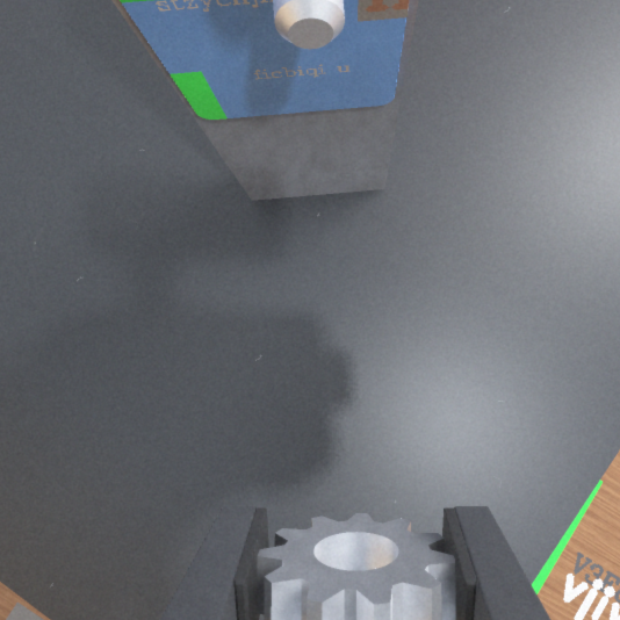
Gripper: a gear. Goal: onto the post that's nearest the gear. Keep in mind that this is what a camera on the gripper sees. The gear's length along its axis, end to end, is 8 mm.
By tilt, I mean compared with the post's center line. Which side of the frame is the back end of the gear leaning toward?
Left
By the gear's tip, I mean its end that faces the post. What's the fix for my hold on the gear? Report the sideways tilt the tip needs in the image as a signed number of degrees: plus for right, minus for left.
-5°
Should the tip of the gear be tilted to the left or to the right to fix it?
The tip should be tilted to the left.
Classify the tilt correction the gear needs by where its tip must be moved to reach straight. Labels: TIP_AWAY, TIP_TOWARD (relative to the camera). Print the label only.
TIP_AWAY
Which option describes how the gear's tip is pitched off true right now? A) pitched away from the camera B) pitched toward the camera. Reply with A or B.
B
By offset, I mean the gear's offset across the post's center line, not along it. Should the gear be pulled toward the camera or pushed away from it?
pulled
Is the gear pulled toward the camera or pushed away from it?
pushed
